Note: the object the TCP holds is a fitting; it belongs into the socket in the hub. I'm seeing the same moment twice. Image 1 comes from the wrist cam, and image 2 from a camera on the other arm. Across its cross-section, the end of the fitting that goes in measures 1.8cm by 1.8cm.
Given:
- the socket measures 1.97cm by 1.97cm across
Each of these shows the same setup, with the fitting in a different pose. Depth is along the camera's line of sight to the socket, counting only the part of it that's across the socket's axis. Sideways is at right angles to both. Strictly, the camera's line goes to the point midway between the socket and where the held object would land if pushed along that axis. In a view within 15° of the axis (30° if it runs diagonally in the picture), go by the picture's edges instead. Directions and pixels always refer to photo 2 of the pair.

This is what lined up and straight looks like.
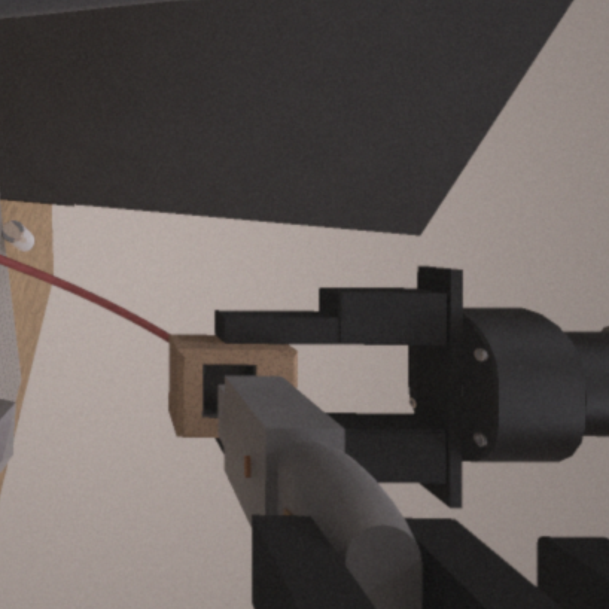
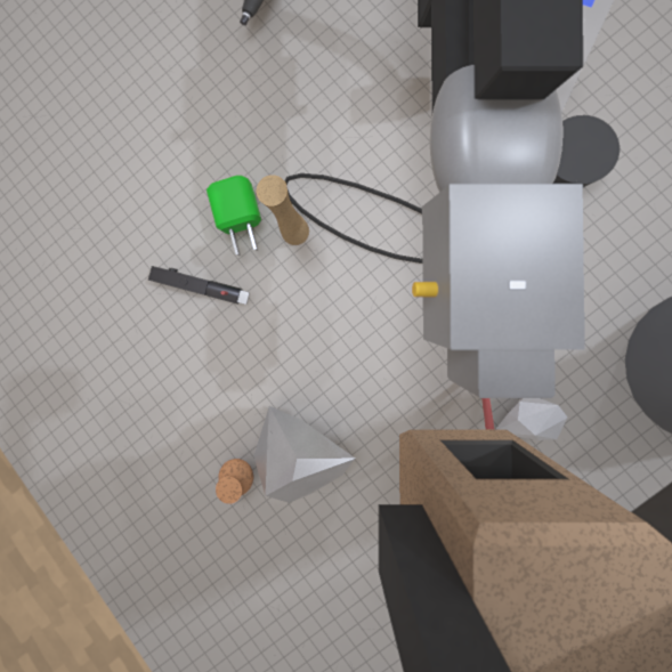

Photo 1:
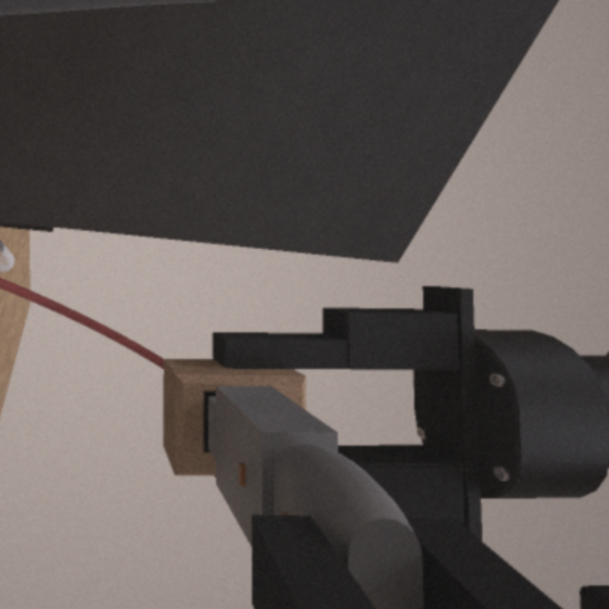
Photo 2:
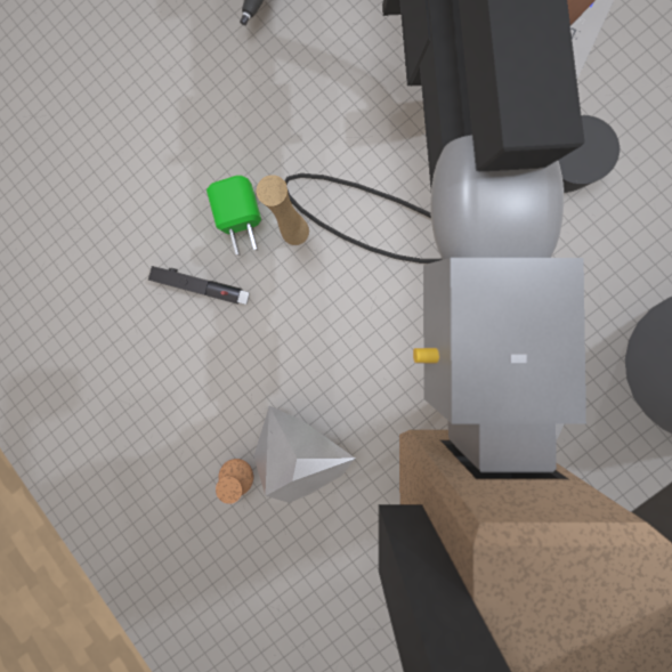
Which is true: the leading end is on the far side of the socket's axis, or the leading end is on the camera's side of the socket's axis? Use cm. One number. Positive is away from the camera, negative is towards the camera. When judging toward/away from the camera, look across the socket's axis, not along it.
0.0
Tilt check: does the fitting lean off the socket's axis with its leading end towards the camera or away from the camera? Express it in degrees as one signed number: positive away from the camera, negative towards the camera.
0
